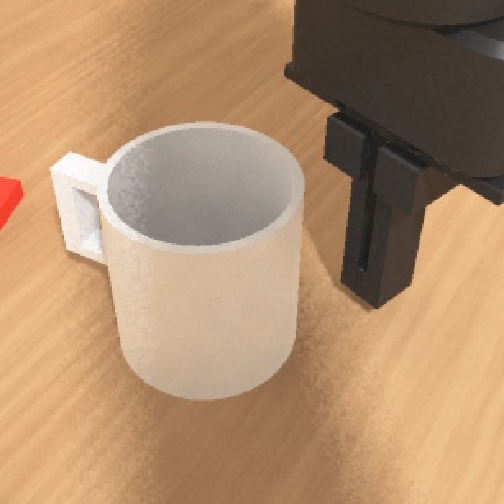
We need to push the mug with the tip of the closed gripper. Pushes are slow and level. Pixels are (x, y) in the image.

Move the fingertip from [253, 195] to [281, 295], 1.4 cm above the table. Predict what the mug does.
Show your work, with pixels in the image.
In the image, it goes mostly down.
The center of mass is at [191, 265]. Projected to the push's height, it's at [194, 297].
The push's line passes right of the center of mass.
Pushing down, right of the center of mass, turns it clockwise.
Answer: It slides, and turns clockwise by about 50° (seen from above).
